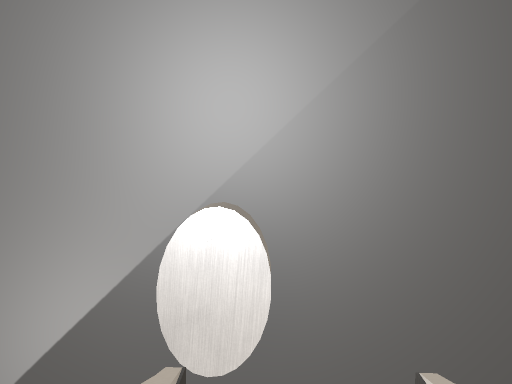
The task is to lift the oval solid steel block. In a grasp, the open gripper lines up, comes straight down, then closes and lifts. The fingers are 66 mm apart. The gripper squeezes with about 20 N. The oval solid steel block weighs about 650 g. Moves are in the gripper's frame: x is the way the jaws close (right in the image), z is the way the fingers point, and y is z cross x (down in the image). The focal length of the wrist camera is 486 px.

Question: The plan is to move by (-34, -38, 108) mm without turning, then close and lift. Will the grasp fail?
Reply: Yes
